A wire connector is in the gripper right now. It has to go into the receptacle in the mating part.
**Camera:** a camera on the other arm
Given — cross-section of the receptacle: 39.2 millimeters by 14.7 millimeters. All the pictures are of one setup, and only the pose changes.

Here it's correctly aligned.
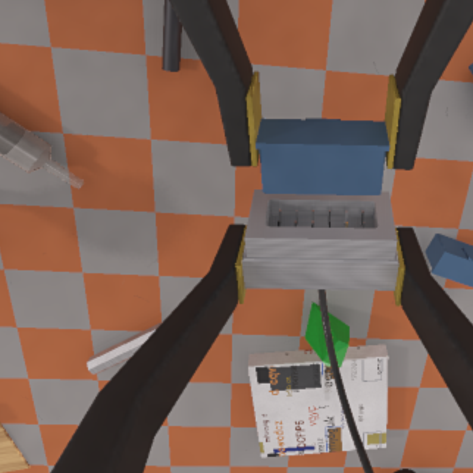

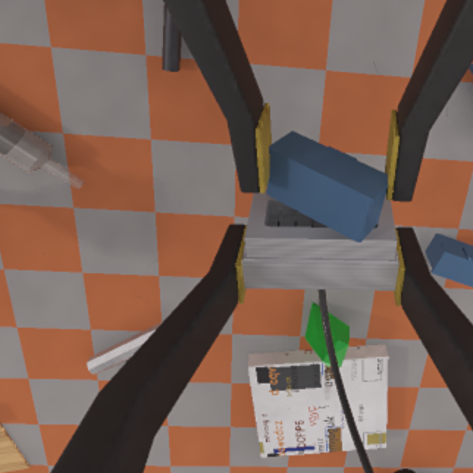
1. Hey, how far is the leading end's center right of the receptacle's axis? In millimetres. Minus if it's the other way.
0.0
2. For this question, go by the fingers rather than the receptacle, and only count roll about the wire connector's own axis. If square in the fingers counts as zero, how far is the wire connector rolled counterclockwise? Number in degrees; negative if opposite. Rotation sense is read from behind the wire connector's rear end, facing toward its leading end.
-28
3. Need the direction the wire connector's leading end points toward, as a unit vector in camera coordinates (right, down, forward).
[-0.14, 0.80, 0.58]
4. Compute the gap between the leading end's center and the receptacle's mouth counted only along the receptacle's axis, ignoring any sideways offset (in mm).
2.5

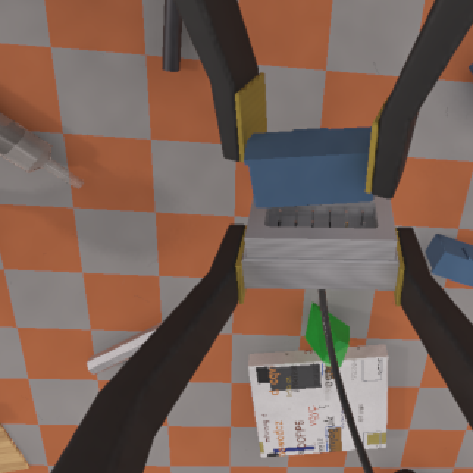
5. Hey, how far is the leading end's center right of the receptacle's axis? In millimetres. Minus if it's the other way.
-2.7
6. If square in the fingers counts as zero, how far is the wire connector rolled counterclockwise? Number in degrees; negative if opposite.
+23
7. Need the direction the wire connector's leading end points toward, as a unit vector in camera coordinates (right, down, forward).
[0.04, 0.80, 0.59]
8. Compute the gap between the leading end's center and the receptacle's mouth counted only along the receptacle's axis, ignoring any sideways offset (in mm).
11.3

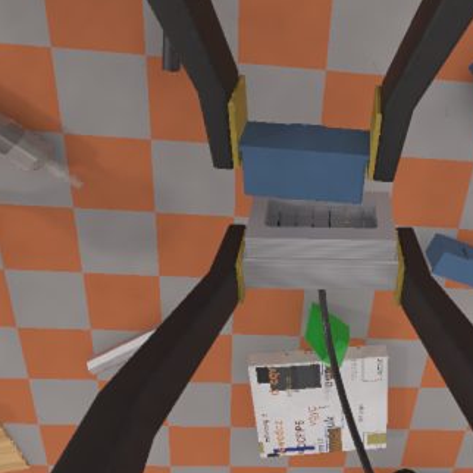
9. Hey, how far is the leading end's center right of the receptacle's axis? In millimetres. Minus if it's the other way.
-5.9
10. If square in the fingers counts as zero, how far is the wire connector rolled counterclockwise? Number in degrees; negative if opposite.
0
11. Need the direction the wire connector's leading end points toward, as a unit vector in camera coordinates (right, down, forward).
[-0.06, 0.81, 0.59]
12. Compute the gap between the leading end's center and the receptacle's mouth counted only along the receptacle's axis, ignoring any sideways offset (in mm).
11.9

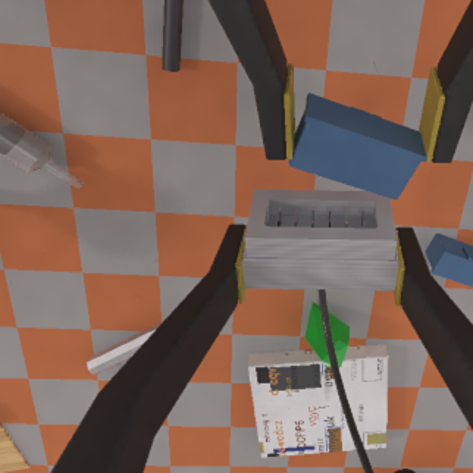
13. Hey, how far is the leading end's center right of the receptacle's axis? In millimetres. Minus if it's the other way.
+7.3
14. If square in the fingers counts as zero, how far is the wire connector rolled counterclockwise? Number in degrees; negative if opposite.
0
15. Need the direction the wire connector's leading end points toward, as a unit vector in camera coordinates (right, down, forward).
[-0.37, 0.75, 0.56]
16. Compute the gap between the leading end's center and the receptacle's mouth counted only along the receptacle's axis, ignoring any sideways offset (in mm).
16.8

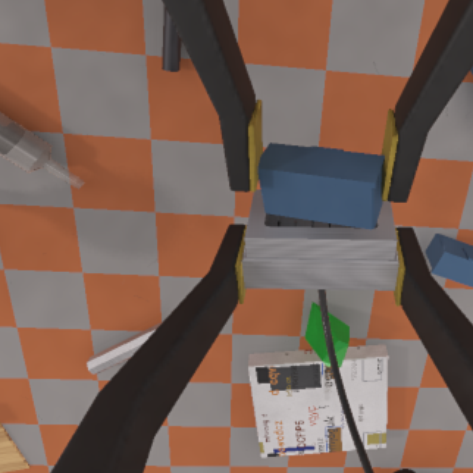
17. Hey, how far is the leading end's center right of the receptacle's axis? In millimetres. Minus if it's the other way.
+0.7
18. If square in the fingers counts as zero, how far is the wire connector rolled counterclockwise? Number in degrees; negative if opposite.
-16
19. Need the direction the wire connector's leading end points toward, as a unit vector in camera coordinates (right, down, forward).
[0.07, 0.81, 0.59]
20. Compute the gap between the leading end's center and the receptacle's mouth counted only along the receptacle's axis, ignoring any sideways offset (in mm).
4.2

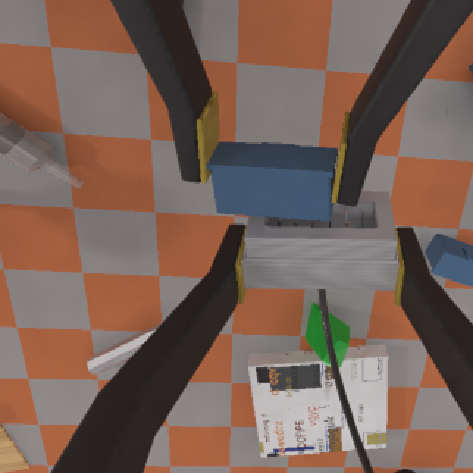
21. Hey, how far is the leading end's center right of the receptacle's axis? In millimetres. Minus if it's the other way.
-15.4
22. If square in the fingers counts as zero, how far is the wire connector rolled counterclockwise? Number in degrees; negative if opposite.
-2
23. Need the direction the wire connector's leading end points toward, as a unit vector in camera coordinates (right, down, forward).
[0.00, 0.84, 0.54]
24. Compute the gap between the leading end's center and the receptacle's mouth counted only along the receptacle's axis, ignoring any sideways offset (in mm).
5.0

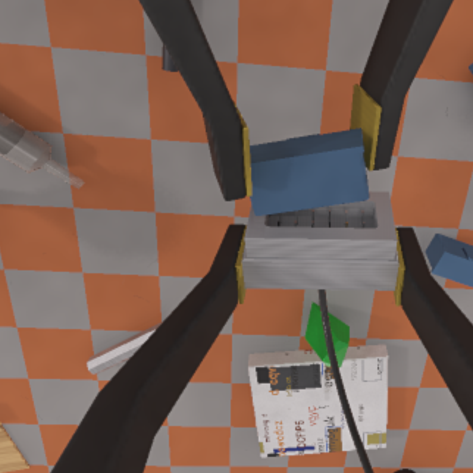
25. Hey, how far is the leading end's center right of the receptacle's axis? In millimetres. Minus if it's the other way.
-3.2
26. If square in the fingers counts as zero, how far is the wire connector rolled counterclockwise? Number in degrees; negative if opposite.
-25
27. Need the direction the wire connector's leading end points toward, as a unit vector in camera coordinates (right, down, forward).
[0.18, 0.88, 0.44]
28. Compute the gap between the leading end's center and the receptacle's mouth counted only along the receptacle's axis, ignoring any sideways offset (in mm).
7.6
